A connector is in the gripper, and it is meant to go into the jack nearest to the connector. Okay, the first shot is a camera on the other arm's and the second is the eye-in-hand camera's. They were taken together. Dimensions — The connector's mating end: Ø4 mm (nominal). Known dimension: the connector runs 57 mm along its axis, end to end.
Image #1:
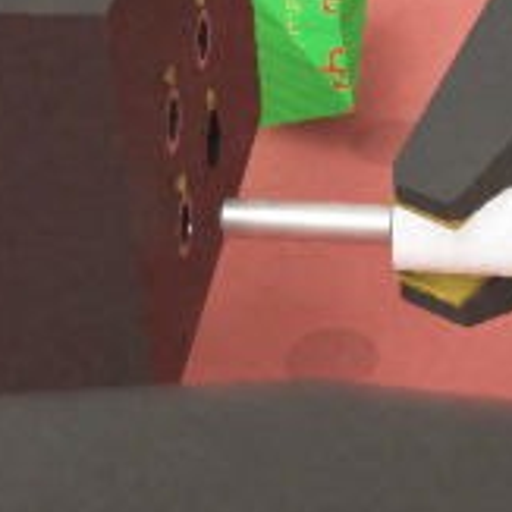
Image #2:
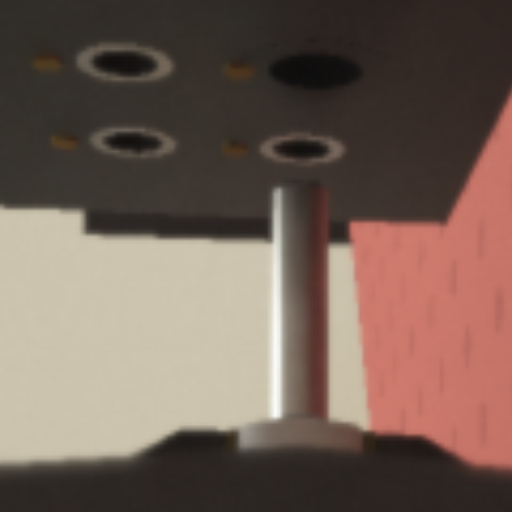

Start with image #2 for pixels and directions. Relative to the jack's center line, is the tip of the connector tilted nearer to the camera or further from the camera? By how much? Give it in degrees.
0.0 deg
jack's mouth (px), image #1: (184, 224)
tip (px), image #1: (219, 217)
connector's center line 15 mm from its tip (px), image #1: (367, 224)
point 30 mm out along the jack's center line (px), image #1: (483, 236)
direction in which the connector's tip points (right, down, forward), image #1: [-0.99, -0.03, 0.16]
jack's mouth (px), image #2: (301, 148)
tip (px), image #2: (301, 184)
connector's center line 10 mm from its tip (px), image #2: (300, 317)
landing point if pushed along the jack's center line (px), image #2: (302, 142)
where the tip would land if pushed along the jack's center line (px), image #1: (187, 215)
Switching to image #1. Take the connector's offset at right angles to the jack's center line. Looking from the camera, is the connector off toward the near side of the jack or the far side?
Far side
